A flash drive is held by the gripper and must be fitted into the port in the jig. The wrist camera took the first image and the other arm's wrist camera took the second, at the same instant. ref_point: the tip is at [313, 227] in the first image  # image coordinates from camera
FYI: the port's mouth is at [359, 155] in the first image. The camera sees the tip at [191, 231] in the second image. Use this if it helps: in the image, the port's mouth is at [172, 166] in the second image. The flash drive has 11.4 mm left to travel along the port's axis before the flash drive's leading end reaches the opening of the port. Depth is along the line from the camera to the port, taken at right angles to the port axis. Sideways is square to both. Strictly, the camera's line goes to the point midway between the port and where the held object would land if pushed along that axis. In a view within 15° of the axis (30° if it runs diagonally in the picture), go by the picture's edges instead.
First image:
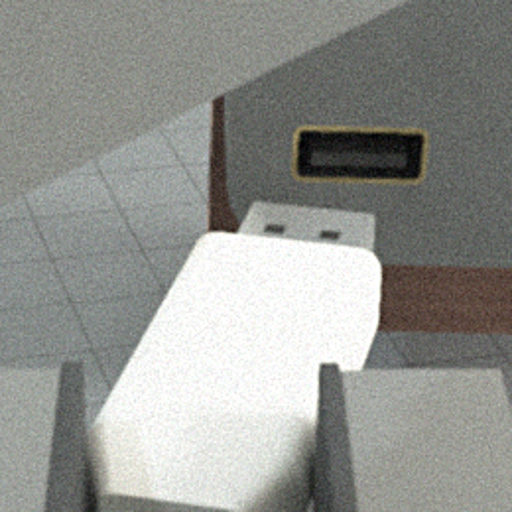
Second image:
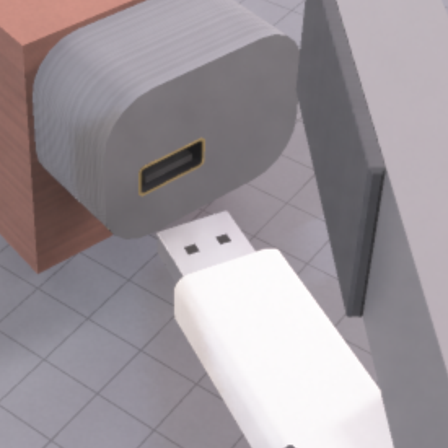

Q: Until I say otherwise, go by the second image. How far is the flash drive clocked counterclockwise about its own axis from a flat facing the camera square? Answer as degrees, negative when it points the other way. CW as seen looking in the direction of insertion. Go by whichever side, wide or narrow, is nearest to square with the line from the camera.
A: -23.4

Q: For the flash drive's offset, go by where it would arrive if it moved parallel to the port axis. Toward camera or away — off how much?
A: 0.8 mm toward the camera.

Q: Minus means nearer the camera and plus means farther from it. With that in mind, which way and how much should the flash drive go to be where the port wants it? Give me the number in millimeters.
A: +0.8 mm

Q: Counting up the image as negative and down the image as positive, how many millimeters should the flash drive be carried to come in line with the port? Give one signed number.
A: -5.7 mm

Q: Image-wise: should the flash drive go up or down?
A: Up

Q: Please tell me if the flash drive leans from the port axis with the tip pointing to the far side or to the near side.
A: far side

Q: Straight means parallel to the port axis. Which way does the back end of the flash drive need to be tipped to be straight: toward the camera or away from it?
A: The back end needs to be tipped away from the camera.
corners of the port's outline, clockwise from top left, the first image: [298, 129], [424, 132], [420, 180], [295, 177]
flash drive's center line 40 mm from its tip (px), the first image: [214, 439]
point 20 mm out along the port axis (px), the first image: [374, 245]
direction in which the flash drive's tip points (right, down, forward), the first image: [0.25, -0.51, 0.82]
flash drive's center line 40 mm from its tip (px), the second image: [321, 427]
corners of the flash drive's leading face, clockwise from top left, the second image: [156, 231], [226, 209], [226, 230], [156, 252]
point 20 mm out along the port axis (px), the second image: [254, 235]
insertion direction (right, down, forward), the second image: [-0.58, -0.44, 0.69]
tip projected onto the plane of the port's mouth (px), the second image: [147, 191]
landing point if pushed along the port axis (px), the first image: [308, 177]

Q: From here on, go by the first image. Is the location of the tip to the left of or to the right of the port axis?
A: left

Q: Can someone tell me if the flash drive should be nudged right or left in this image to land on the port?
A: It should be nudged right.

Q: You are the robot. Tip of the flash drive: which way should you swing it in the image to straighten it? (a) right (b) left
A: b

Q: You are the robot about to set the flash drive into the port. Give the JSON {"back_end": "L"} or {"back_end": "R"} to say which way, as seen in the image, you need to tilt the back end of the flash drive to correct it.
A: {"back_end": "R"}
